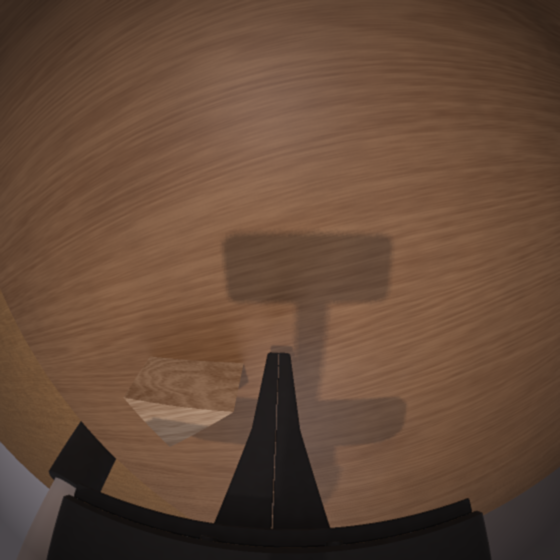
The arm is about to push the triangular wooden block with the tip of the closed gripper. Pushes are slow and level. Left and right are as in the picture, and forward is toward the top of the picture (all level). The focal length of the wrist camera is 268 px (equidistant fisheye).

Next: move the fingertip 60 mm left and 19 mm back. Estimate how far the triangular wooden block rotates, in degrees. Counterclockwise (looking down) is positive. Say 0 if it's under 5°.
0
